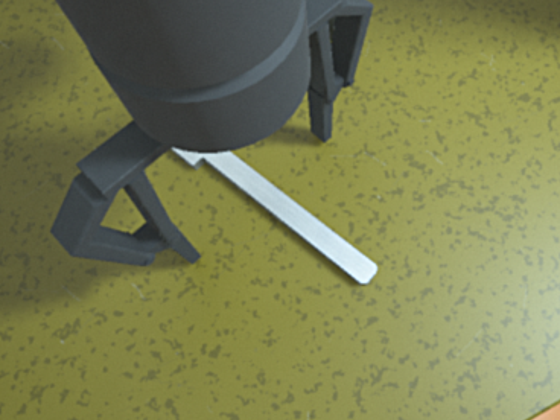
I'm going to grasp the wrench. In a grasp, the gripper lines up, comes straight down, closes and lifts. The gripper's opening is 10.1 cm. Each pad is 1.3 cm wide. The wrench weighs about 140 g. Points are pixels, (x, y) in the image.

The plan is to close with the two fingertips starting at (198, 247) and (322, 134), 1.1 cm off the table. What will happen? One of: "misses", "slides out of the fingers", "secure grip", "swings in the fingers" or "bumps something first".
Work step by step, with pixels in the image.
Way in: clear.
Between the pads: nothing. They close 0.3 cm short of it.
Answer: misses
